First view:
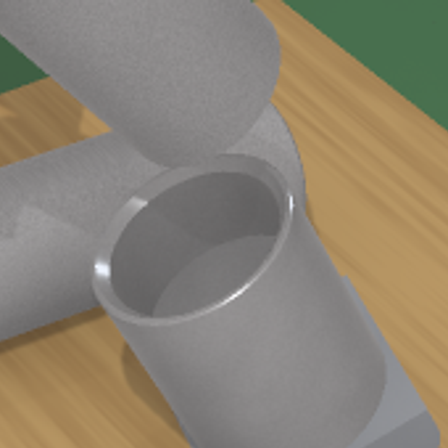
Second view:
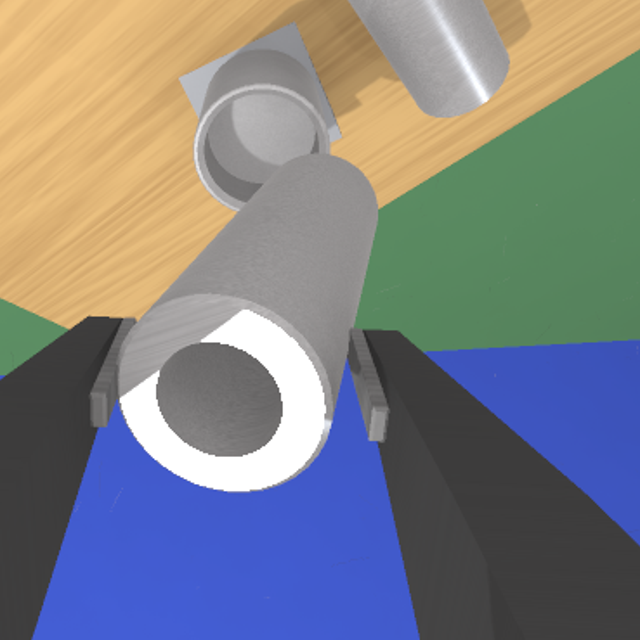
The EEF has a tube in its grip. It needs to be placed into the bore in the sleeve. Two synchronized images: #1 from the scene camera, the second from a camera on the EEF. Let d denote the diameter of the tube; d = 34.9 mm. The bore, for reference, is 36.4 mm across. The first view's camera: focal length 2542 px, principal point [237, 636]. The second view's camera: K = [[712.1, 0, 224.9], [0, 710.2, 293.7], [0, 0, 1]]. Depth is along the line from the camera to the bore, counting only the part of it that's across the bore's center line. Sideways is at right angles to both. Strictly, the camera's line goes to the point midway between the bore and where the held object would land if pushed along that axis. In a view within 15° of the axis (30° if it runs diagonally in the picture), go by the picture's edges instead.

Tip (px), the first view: [201, 84]
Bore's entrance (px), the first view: [189, 236]
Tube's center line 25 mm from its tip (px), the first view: [127, 15]
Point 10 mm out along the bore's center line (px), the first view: [167, 201]
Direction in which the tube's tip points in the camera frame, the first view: [0.53, 0.33, 0.78]
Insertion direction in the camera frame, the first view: [0.40, 0.54, 0.74]
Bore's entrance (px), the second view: [261, 153]
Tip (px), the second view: [317, 212]
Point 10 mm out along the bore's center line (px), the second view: [261, 164]
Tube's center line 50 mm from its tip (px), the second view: [288, 269]
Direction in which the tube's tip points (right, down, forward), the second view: [0.25, -0.36, 0.90]
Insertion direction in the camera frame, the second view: [0.05, -0.50, 0.86]
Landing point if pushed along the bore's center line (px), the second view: [313, 185]
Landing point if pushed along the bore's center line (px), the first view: [245, 160]
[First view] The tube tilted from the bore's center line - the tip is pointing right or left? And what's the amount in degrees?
Right, 12.6°
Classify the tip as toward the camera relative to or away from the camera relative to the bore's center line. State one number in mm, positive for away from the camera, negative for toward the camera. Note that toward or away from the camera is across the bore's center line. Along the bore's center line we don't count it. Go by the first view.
10.4
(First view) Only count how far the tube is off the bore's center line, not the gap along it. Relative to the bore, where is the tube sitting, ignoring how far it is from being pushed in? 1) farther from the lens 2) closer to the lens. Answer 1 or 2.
1
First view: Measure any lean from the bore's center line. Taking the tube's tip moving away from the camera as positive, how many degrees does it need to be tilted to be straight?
-7.4°
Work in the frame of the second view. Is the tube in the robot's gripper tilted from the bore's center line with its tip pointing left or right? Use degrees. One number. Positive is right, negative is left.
11.0
